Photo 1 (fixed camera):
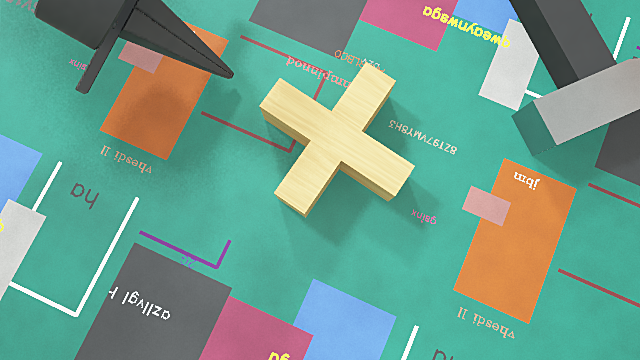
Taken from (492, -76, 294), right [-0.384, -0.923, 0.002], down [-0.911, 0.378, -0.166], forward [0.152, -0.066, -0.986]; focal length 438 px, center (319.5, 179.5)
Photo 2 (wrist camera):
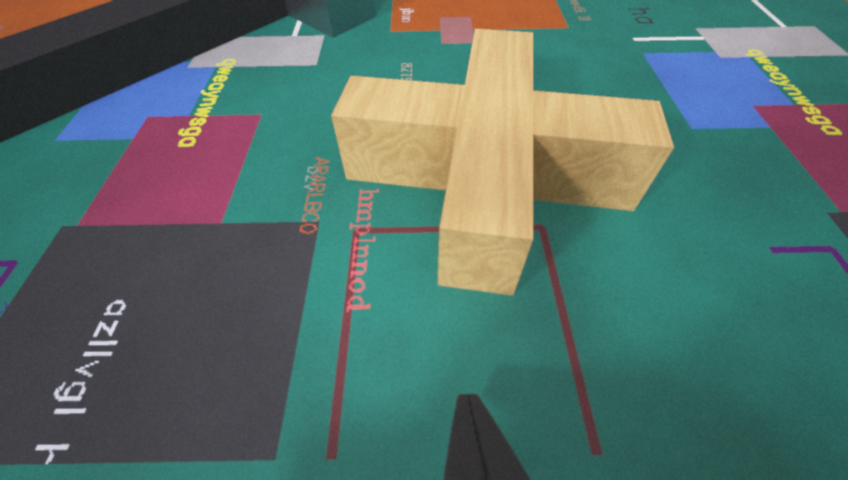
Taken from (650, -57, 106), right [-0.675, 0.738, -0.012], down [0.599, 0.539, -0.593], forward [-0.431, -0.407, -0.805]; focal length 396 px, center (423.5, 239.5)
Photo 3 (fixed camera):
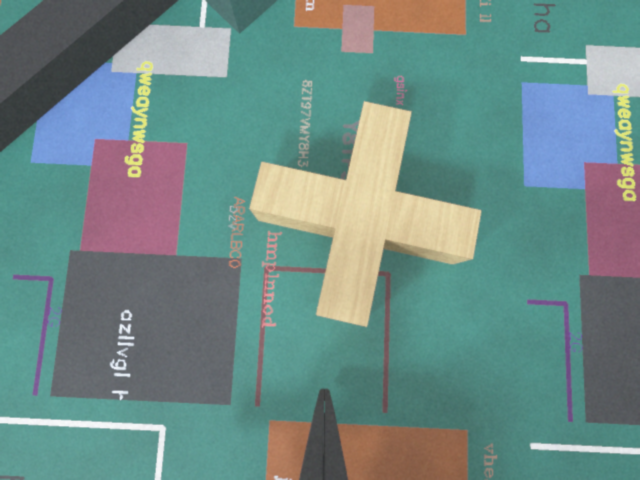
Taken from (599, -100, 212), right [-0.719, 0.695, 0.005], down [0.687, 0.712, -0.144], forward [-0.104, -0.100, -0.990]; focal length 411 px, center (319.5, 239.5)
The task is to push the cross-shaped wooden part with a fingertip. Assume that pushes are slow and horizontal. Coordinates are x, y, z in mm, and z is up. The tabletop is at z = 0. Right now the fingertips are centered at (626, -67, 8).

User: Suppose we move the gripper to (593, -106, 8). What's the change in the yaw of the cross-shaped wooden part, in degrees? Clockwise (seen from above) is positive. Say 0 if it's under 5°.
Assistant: 8

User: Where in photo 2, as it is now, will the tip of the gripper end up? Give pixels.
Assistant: (436, 231)

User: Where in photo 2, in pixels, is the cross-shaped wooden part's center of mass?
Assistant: (491, 143)

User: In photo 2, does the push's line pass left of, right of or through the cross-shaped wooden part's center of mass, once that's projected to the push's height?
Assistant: Left of it

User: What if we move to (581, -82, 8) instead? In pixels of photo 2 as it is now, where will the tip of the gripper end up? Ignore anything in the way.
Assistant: (522, 250)
